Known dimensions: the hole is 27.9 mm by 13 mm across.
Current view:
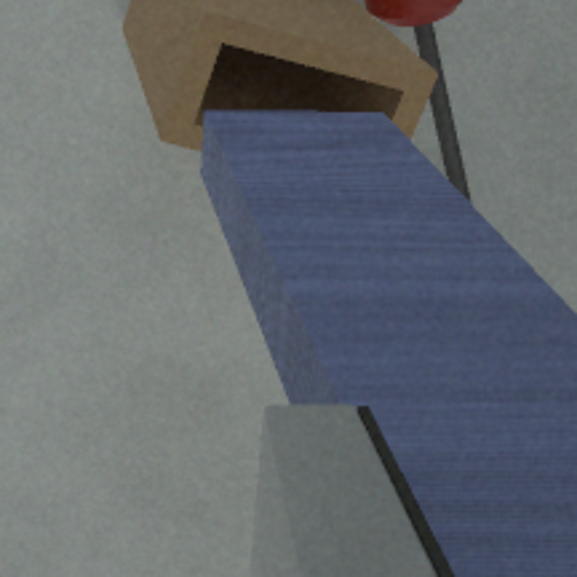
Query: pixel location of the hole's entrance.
(298,107)

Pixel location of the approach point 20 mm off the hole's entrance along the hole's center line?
(338,164)

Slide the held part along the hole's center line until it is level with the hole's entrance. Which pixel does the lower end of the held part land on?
(273,116)

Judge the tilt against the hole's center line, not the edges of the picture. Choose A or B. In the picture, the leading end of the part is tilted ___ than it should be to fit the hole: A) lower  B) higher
A

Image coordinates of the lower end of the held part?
(289,141)

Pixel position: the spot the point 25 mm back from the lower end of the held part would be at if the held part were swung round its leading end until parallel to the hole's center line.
(343,226)

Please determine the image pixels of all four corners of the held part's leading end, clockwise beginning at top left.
(208,114), (374,115), (369,168), (206,166)

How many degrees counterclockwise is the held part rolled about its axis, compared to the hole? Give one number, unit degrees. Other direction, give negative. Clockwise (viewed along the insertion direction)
15.2

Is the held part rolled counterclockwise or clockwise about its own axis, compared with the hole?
Counterclockwise

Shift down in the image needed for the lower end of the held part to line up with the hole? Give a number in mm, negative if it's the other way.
-1.4

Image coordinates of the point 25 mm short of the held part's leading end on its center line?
(339,218)

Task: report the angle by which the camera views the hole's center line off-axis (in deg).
25.8
